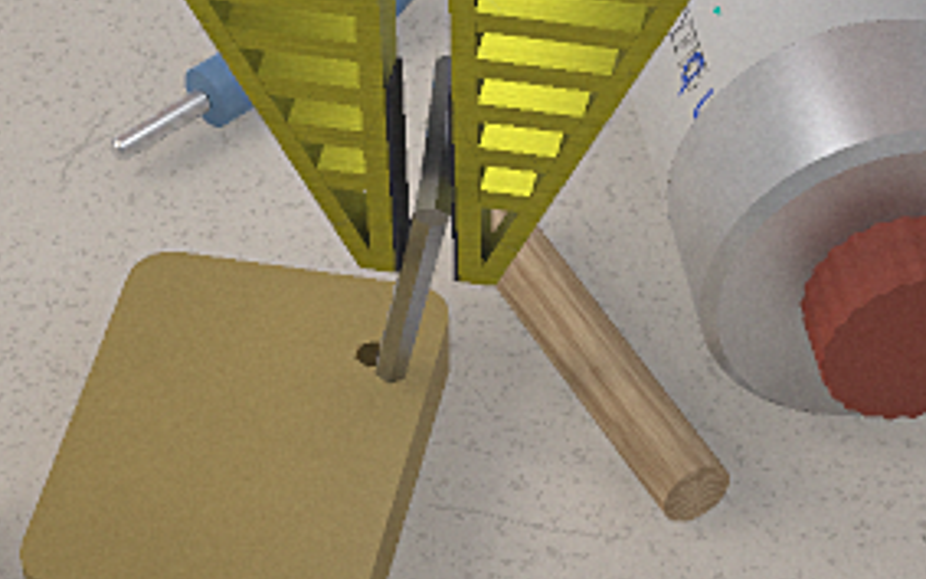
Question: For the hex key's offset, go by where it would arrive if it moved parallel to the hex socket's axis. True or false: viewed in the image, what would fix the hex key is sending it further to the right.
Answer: False
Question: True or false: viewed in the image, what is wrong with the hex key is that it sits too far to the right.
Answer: True
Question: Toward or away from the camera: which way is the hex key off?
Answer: Toward the camera
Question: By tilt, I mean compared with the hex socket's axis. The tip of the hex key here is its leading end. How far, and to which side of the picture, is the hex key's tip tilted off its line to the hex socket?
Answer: 6.9° to the left
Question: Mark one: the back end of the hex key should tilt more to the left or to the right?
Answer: left
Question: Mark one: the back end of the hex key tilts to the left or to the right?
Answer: right
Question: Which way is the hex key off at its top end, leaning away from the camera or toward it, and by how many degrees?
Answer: Toward the camera, 20.8°
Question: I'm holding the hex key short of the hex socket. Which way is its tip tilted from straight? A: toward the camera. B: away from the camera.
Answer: B
